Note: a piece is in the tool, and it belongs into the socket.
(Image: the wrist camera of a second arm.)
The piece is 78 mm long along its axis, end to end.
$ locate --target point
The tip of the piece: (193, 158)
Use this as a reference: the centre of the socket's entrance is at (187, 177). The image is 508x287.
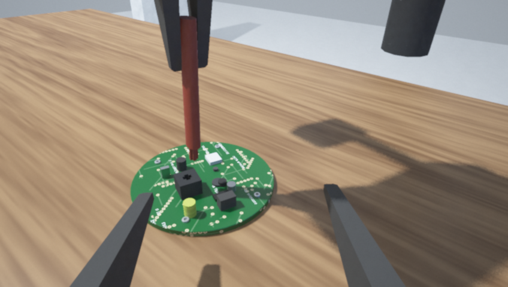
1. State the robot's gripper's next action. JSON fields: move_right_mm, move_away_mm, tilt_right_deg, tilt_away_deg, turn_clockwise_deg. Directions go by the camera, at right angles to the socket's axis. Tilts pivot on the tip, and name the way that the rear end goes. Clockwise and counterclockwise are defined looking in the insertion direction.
{"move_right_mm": -4.9, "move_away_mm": -1.2, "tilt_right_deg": -2, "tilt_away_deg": -1, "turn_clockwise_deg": 1}

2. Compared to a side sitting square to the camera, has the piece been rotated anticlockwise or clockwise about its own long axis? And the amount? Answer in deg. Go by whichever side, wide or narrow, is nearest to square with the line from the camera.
Can't tell exactly from this view: probably between 10° anticlockwise and 58° anticlockwise. I'd look again from closer, or from another side.

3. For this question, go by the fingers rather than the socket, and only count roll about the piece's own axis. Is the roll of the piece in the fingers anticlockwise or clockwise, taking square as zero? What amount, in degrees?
Hard to tell from this view: somewhere between 21° clockwise and 27° anticlockwise. I'd look again from closer, or from another side.
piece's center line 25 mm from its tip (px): (192, 120)
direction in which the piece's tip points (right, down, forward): [-0.06, 0.86, 0.50]
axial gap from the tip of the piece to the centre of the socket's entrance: 12.1 mm
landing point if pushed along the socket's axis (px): (195, 174)
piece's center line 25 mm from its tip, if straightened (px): (190, 121)
